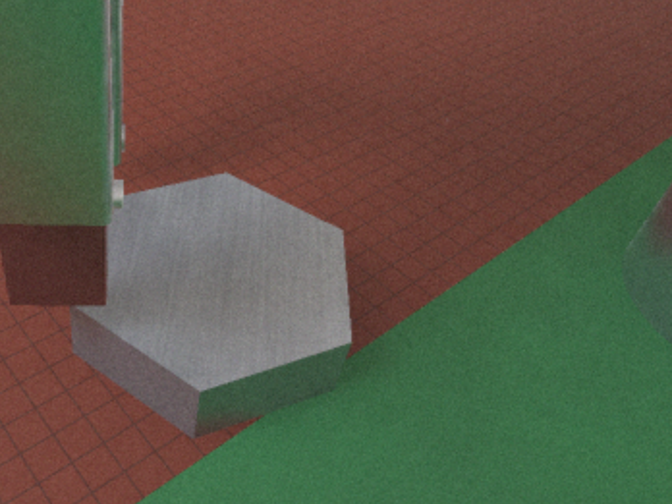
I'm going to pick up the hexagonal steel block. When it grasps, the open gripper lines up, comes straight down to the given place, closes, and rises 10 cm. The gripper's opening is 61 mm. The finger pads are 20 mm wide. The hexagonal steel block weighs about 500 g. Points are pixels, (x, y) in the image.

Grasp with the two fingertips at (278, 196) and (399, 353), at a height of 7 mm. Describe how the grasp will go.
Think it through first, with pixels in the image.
Way in: clear.
The fingers overlap it by 11 mm from their tips.
They meet a corner or a slope.
That's too steep for friction to hold.
Answer: It slips out as the fingers close.
